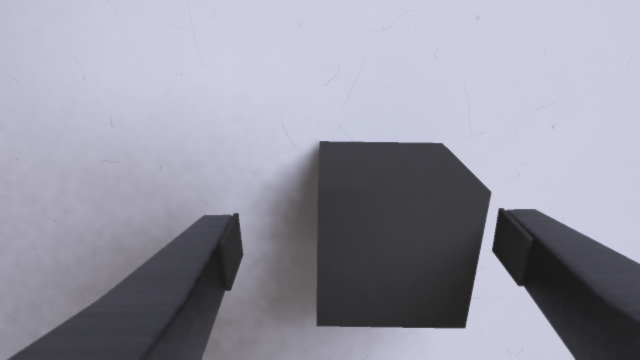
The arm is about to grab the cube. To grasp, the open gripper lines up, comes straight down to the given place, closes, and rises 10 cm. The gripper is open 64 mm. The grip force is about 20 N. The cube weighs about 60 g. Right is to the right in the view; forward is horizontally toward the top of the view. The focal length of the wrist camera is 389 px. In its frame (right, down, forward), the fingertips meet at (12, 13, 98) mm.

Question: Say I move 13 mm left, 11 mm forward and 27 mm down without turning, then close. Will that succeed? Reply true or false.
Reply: false

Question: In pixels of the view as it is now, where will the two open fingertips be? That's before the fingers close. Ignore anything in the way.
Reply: (212, 159) and (420, 155)
